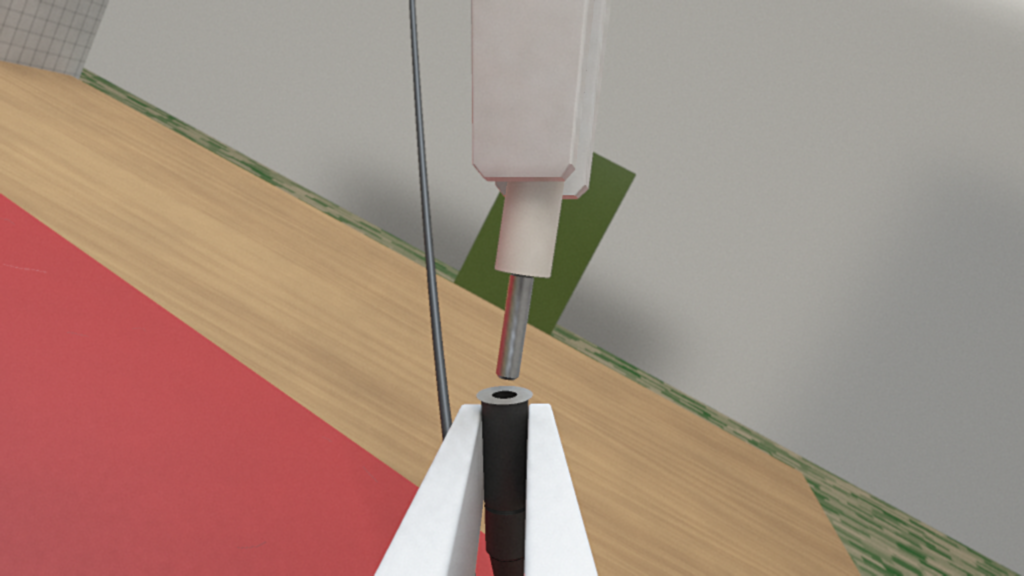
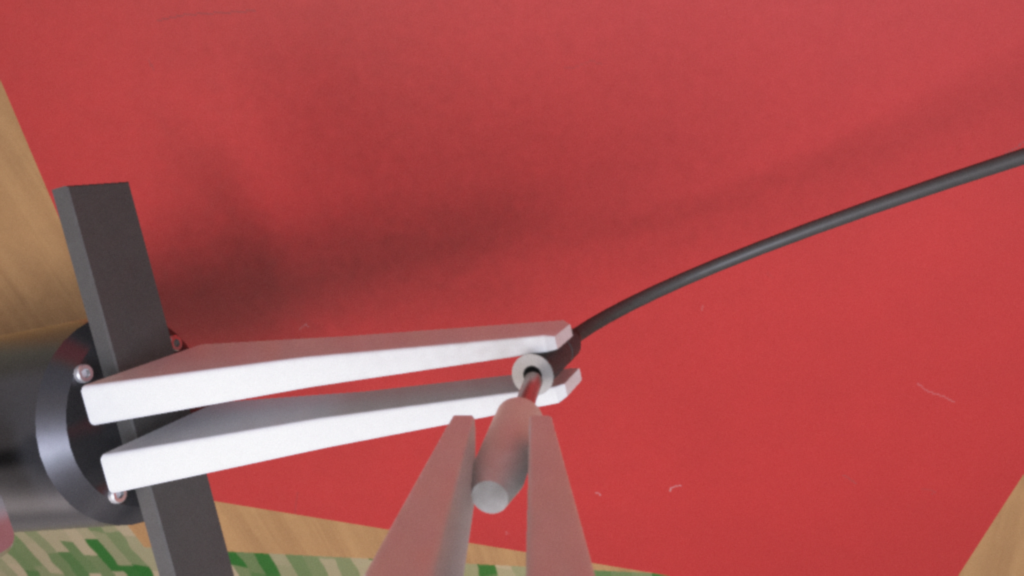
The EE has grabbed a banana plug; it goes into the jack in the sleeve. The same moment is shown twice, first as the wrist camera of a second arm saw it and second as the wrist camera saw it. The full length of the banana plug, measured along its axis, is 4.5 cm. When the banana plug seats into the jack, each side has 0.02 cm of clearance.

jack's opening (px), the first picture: [504, 394]
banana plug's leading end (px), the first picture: [506, 378]
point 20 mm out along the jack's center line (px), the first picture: [501, 277]
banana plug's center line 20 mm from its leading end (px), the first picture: [524, 260]
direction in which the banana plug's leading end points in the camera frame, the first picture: [-0.14, 0.99, 0.09]
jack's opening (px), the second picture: [532, 375]
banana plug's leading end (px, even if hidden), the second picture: [533, 379]
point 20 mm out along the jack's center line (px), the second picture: [501, 403]
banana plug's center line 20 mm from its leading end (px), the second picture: [517, 423]
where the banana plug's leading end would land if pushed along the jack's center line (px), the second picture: [537, 376]
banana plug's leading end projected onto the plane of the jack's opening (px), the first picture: [507, 392]
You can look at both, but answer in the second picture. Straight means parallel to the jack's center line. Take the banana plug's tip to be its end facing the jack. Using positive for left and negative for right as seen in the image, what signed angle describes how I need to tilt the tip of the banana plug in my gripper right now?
-8°
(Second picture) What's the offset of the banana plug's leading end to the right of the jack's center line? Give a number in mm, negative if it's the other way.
1
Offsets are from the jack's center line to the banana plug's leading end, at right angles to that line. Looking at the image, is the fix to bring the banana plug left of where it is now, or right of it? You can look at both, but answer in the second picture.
The fix is to bring it left.
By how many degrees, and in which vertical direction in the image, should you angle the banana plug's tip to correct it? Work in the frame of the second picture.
8° down
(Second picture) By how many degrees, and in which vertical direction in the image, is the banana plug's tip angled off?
8° up
